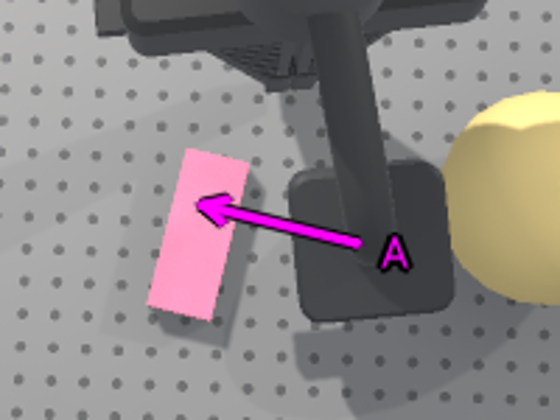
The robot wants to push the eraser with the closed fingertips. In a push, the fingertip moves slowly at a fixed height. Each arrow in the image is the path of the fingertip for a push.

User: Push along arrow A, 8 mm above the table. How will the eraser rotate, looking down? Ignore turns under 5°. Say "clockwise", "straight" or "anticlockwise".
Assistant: anticlockwise
